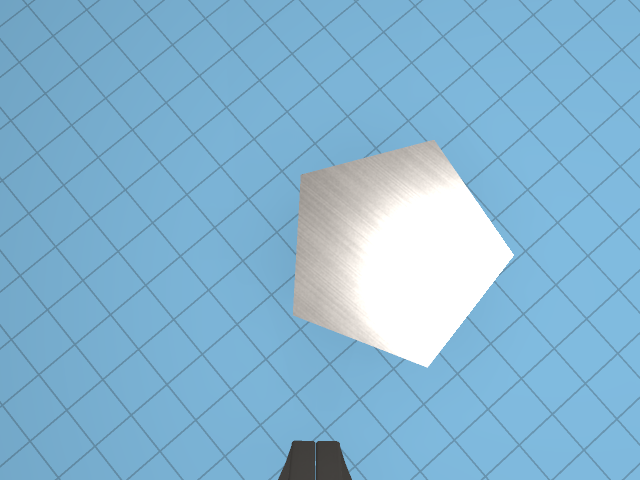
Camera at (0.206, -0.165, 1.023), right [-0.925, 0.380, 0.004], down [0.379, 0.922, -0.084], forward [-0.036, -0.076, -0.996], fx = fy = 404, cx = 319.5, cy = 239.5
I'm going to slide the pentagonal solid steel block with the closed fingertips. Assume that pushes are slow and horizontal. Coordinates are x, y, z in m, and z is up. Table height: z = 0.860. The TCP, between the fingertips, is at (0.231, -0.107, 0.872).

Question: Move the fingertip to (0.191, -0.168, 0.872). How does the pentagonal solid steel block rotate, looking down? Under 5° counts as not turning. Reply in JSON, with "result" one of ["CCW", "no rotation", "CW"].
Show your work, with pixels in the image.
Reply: The push goes from (315, 449) to (351, 251).
In the image, it goes mostly up.
The center of mass is at (386, 251).
The push's line passes left of the center of mass.
Pushing up, left of the center of mass, turns it clockwise.
Answer: {"result": "CW"}

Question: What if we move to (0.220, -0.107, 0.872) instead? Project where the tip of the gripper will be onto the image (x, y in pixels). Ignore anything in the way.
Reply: (341, 438)
